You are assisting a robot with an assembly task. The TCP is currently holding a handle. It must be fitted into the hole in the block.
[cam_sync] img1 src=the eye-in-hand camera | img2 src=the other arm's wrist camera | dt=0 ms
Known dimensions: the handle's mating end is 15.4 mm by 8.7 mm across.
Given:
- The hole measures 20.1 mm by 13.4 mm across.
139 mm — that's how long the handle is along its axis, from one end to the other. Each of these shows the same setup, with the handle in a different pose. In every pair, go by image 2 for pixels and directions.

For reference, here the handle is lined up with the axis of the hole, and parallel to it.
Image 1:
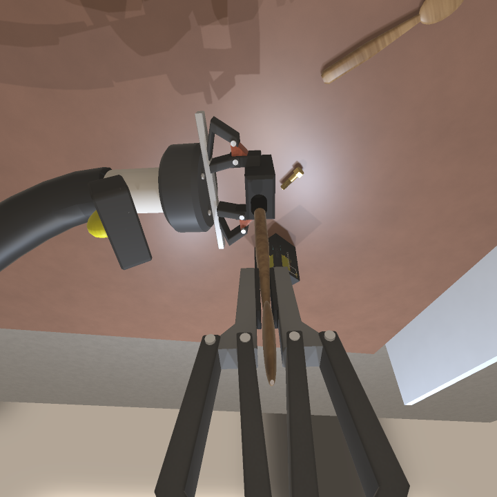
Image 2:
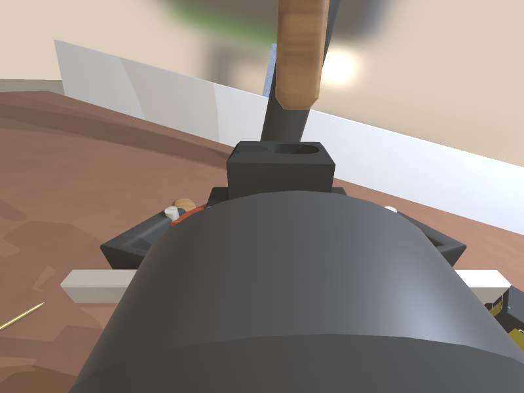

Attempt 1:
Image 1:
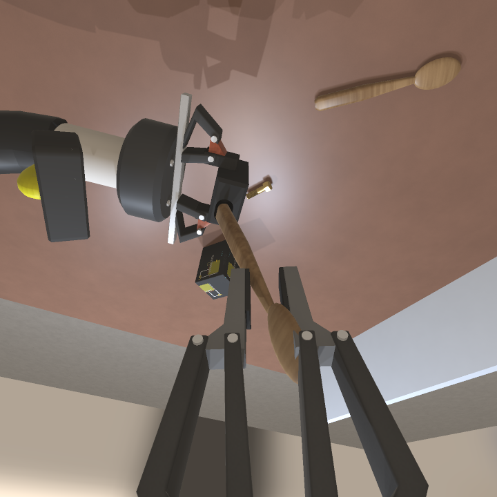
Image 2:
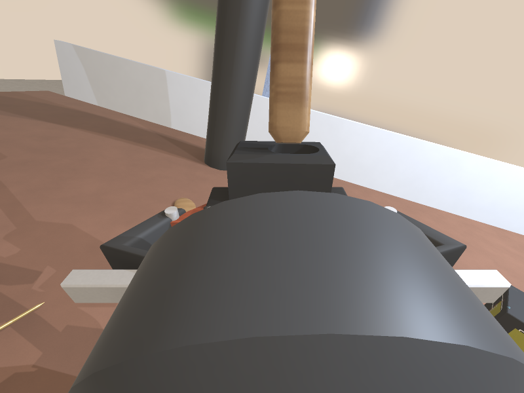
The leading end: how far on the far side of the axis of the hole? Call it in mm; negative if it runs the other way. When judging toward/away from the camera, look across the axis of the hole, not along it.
-3
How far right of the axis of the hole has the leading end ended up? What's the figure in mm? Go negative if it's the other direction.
-2
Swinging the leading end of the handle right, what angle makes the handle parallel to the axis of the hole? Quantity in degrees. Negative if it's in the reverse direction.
-1
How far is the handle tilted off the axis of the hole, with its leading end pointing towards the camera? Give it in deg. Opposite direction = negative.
20
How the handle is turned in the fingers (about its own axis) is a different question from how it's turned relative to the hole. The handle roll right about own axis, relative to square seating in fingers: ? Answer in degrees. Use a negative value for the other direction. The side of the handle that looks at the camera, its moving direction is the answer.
-18
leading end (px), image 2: (288, 143)
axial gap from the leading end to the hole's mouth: 3 mm

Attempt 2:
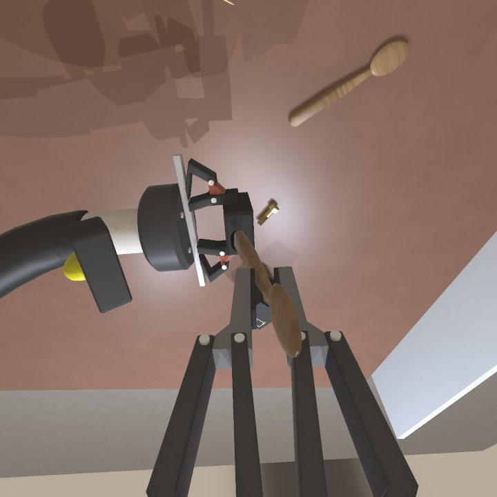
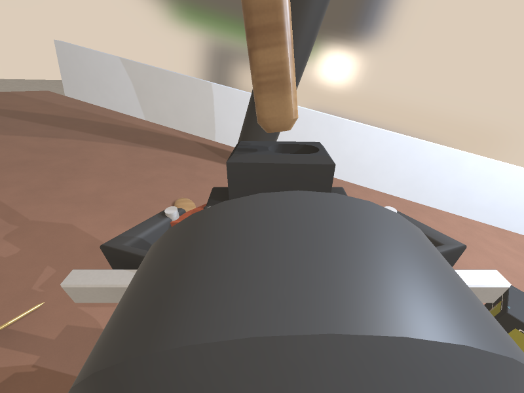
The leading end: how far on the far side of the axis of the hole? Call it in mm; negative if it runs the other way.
-1
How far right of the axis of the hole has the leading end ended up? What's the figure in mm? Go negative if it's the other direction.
-6
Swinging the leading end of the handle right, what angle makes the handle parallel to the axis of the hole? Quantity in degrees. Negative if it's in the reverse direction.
-8
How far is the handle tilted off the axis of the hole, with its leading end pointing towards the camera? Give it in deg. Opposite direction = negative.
6
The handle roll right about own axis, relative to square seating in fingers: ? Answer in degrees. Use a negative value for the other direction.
-3
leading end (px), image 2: (278, 131)
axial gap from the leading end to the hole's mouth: 7 mm
